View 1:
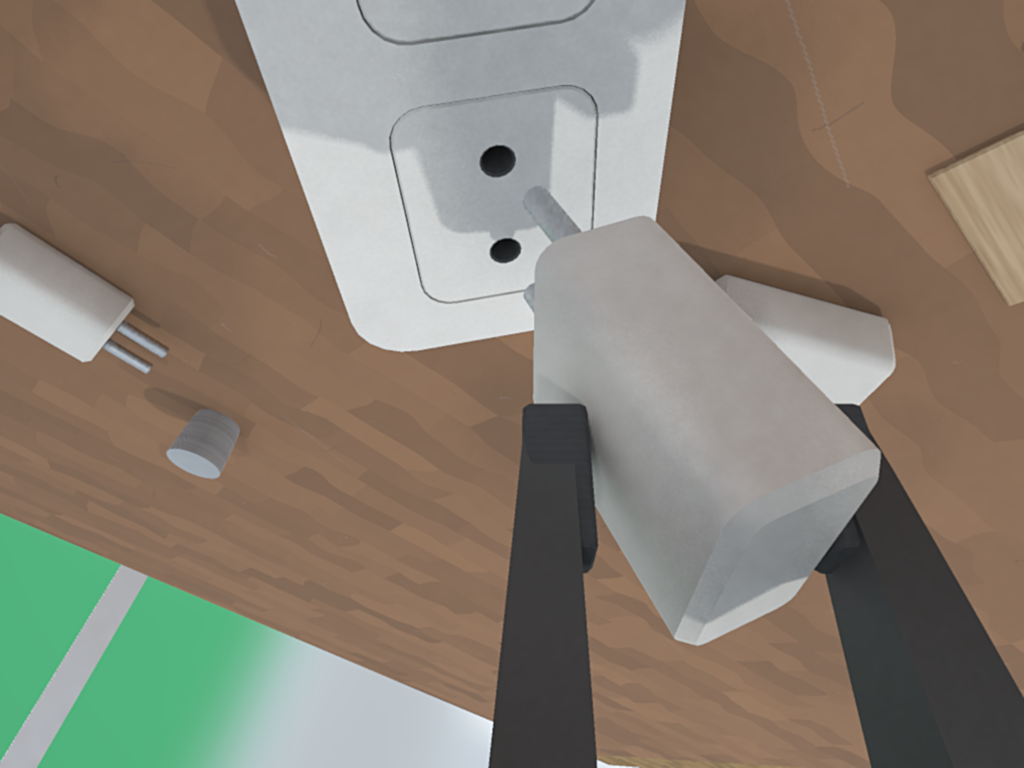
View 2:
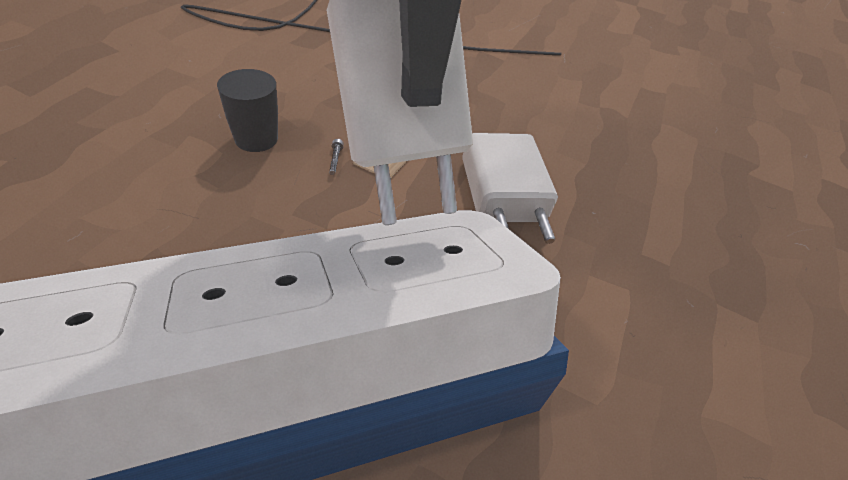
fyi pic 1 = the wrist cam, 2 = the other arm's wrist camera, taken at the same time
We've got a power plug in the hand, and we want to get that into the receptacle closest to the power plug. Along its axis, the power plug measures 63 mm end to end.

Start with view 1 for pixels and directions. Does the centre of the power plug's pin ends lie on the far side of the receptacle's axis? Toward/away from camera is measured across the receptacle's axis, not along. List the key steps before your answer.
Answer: View 1: tip at (533, 246), receptacle at (501, 209)
View 2: tip at (420, 218), receptacle at (424, 254)
Let g be the gap along the axis, d the offset away from view 1's camera, and s the offset to the right in view 1
s ≈ 3.4 mm
In view 1 it looks 7.2 mm out along the axis: 0.62 g + 0.79 d - 0.02 s = 7.2
In view 2 it looks 11.0 mm out along the axis: 0.89 g + 0.22 d + 0.41 s = 11.0
Solving: g = 10.6 mm, d = 0.9 mm
=> Yes
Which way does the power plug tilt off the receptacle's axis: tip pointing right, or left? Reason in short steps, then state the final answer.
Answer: Tip at (533, 246)
50 mm back along its center line: (708, 481)
If it were straight, that would be at (617, 516)
The difference has a component of 98.5 px right
At about 8.41 px/mm, that's 98.5 / 8.41 = 11.7 mm
Its rear end leans asin(11.7 / 50) = 14° that way, so its tip points left
=> Left
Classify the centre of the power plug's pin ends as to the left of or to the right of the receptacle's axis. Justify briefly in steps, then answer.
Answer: Tip at (533, 246), receptacle at (501, 209)
Gap along the axis ≈ 10.7 mm
Pushed straight in, it lands at (521, 207)
Its miss has a component of 19.4 px right
Scale that way ≈ 5.74 px/mm
Offset = 19.4 / 5.74 = 3.4 mm
=> Right
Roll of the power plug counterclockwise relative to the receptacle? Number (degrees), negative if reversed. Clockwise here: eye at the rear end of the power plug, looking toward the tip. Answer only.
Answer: -3
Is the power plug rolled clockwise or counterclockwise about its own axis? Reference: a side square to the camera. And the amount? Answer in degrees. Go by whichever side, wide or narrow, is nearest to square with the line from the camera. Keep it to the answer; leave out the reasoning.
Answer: 29° clockwise
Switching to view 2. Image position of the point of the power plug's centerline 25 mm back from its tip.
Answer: (409, 134)
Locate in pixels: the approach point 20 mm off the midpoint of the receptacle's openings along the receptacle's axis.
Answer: (422, 193)
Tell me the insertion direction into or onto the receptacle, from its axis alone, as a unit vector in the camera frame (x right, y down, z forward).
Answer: [0.02, 0.90, 0.44]
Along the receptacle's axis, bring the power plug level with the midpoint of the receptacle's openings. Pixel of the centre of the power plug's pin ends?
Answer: (421, 250)
